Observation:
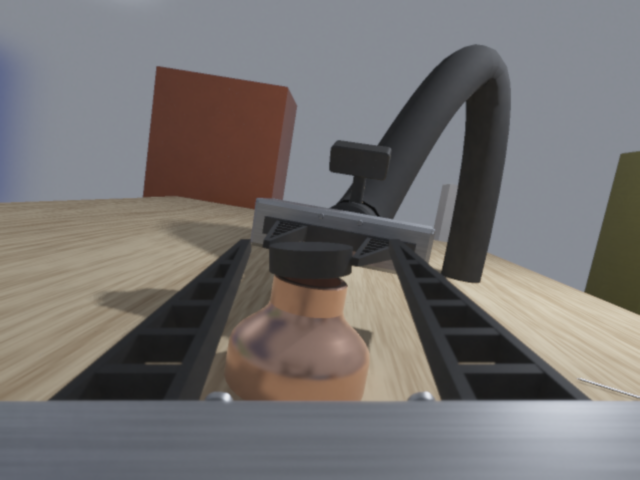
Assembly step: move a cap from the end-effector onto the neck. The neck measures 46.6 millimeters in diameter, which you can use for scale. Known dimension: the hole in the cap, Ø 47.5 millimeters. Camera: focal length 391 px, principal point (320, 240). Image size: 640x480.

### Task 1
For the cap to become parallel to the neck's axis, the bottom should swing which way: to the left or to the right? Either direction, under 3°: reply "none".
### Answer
Left
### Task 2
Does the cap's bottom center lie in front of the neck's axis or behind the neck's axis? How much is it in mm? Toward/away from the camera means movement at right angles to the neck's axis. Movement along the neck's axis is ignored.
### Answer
Hard to tell from this view: probably between 6.0 mm in front and 5.0 mm behind. A closer look or another angle would help.
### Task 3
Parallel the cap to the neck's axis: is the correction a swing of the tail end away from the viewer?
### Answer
No
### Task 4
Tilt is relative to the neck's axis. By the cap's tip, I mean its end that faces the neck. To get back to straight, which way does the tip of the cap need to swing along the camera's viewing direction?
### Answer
Away from the camera
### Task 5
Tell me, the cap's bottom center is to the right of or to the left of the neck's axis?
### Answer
Left
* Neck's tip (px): (311, 277)
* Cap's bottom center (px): (310, 271)
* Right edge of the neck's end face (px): (346, 283)
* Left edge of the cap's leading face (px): (269, 270)
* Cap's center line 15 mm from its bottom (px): (311, 247)
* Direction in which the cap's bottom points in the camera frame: [-0.03, 1.00, 0.09]
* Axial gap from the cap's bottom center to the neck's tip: 4.5 mm
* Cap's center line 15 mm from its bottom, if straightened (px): (314, 247)
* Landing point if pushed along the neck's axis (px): (309, 278)
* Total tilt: 8°
